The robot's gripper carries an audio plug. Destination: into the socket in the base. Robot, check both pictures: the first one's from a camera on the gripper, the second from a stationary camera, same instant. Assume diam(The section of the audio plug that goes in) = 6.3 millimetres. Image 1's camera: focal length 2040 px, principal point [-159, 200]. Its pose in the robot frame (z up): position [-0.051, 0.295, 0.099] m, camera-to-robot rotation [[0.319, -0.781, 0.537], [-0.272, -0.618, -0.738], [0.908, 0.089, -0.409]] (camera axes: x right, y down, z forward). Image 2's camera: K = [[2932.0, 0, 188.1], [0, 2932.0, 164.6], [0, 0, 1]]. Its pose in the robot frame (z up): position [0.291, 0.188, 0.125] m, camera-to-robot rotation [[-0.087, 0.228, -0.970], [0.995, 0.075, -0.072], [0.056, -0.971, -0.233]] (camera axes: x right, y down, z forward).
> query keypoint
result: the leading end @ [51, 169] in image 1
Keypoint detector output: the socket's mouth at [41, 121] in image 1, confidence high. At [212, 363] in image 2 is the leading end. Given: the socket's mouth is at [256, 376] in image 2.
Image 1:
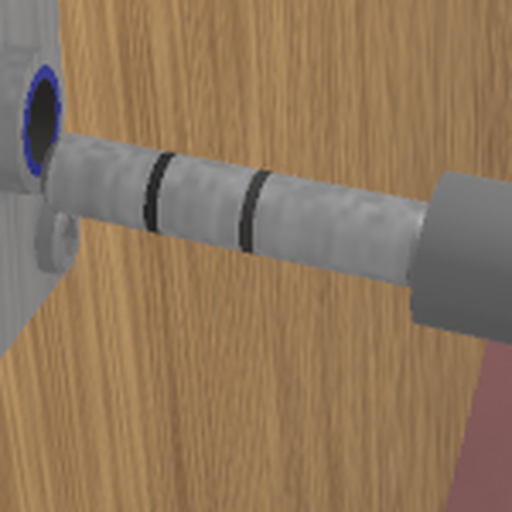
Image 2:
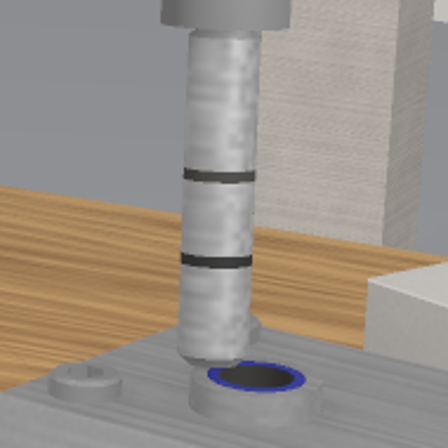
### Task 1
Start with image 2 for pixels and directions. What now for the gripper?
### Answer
Swing the audio plug's tail end 7 degrees to the near side, pivoting on its leading end. Move the audio plug 4.0 mm right and 1.8 mm to the near side. Then guide it straight in.
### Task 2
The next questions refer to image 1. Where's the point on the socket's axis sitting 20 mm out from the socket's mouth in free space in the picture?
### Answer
[298, 140]
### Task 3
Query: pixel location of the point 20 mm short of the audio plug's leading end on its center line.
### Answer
[298, 220]
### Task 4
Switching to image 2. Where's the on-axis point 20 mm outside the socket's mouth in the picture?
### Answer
[270, 156]
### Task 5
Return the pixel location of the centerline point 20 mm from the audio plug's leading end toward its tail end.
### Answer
[220, 139]
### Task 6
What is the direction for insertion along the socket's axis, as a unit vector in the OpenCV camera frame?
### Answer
[-0.06, 0.97, 0.23]
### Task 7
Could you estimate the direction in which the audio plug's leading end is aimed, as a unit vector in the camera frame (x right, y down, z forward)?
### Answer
[-0.04, 0.99, 0.12]
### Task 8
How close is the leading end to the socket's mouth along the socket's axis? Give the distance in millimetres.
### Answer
0.4 mm
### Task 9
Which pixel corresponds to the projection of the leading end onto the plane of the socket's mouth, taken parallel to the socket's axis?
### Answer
[212, 367]
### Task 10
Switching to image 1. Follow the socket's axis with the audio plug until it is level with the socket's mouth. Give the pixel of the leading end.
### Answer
[46, 169]
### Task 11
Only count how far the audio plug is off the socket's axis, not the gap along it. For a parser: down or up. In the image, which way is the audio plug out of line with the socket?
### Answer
down
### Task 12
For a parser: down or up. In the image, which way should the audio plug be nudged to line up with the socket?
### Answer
up
